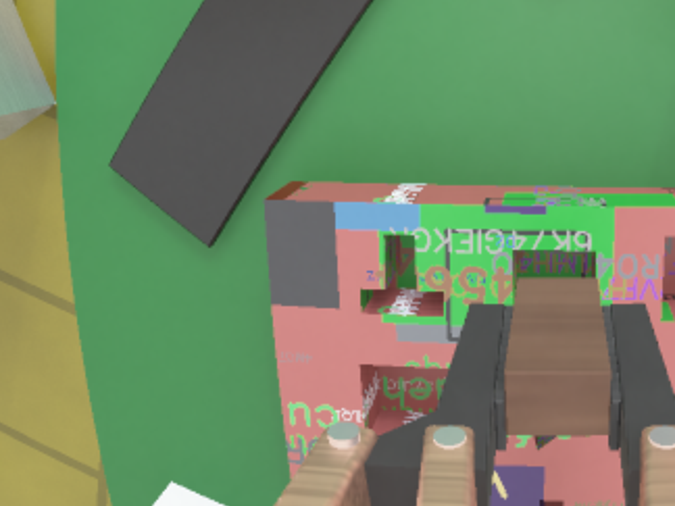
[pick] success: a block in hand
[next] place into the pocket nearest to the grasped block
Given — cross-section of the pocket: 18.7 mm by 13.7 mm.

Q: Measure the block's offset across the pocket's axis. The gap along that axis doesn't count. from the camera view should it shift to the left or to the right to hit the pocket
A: to the left
